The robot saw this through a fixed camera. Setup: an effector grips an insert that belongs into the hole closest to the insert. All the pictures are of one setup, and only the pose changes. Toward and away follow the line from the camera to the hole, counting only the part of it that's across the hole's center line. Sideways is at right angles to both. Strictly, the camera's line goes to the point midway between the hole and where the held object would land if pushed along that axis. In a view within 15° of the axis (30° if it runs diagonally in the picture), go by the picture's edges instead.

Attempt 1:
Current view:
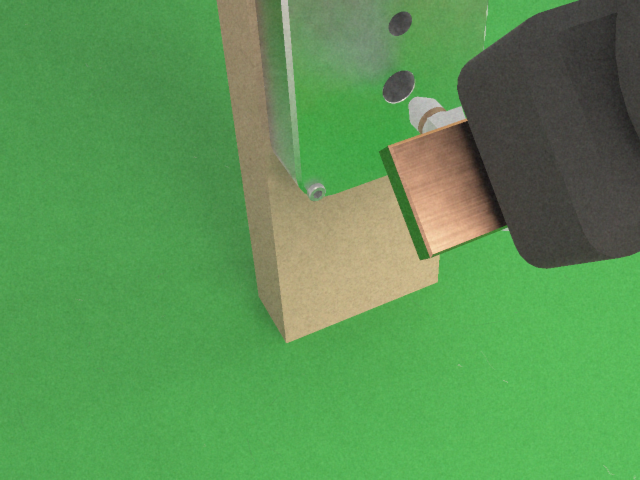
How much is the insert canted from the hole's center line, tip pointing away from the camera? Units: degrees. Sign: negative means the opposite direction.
0
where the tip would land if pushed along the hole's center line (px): (399, 86)
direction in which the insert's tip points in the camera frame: [-0.43, -0.62, 0.65]

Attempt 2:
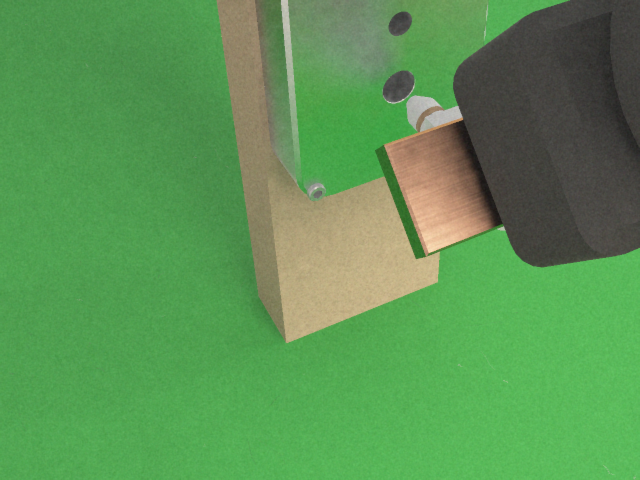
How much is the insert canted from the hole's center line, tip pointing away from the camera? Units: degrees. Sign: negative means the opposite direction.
0
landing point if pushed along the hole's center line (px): (398, 86)
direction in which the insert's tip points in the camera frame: [-0.43, -0.63, 0.65]
